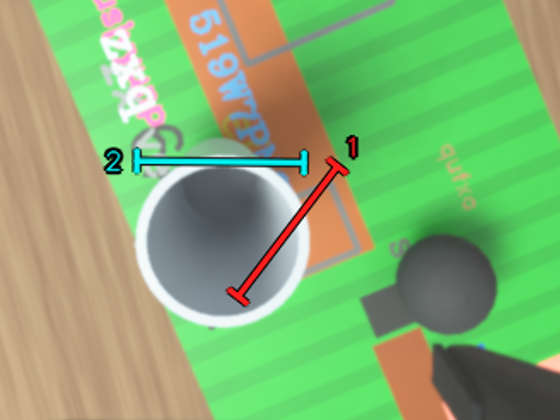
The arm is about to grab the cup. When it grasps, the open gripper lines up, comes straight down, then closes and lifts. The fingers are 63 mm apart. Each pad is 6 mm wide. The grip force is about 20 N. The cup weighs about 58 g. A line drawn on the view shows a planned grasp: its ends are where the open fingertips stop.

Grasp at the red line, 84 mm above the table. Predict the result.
A finger hits the cup on the way in.
